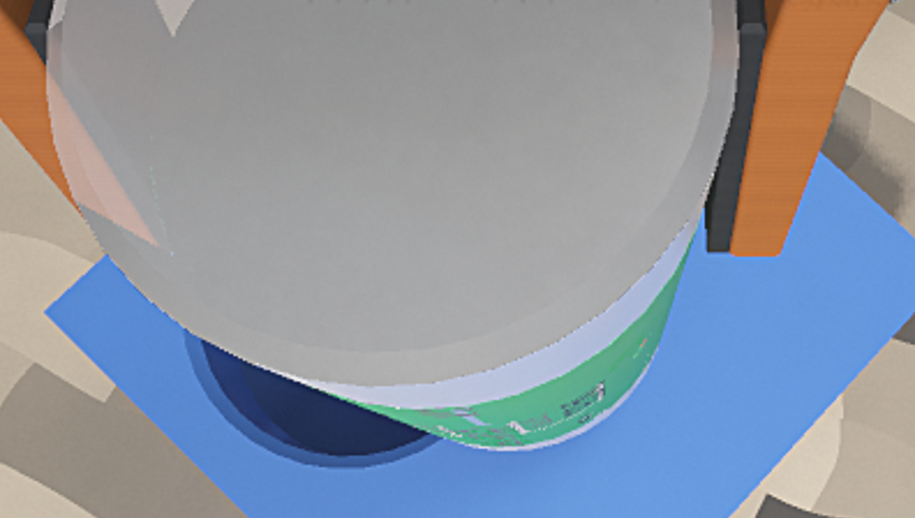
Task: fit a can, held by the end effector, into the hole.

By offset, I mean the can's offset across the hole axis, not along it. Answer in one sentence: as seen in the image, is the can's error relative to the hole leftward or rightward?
Its error is rightward.

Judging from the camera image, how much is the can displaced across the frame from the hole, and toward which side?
26.2 mm toward the right

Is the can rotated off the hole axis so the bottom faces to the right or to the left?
Right

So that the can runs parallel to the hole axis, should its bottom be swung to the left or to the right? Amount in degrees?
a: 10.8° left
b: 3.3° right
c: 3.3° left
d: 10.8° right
c

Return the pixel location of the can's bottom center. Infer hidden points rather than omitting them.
(512, 295)

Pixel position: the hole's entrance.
(351, 300)

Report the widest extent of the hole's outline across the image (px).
313

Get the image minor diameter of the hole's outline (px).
299

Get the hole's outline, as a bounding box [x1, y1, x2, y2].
[195, 154, 504, 454]

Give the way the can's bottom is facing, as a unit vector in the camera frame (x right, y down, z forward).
[0.00, 0.18, 0.98]

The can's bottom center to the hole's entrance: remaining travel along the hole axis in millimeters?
Unclear from nearly end-on: probably 0 to 13 mm. A look from the side would settle it.

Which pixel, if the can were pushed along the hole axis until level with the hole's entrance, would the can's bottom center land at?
(513, 304)
